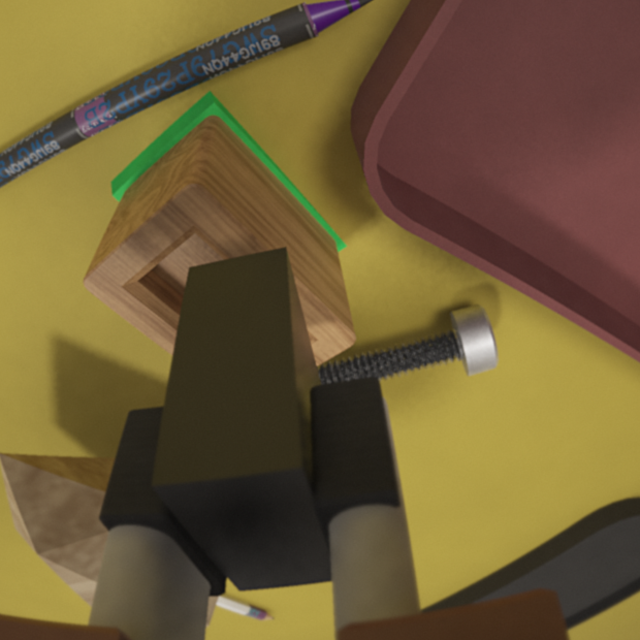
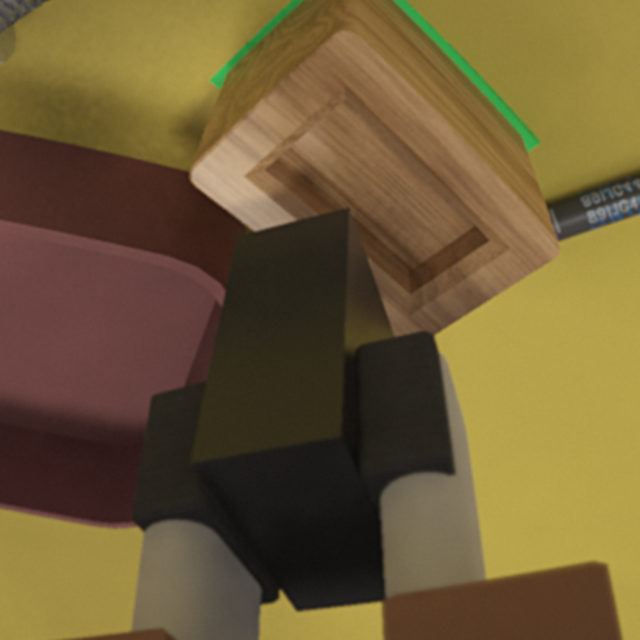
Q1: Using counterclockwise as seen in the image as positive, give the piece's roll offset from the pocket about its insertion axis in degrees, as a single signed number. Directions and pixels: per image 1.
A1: -27

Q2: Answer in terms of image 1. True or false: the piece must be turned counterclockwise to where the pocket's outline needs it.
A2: True

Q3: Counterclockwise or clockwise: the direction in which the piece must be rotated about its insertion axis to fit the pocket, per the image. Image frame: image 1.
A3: counterclockwise

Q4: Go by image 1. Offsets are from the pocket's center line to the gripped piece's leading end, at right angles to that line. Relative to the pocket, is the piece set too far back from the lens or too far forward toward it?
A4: Too far forward toward the lens, 7.9 mm.

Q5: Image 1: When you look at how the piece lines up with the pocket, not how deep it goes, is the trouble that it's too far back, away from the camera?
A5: No

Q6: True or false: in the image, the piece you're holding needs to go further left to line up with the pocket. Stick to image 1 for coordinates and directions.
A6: True

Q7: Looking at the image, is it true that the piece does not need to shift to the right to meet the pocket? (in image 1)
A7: Yes
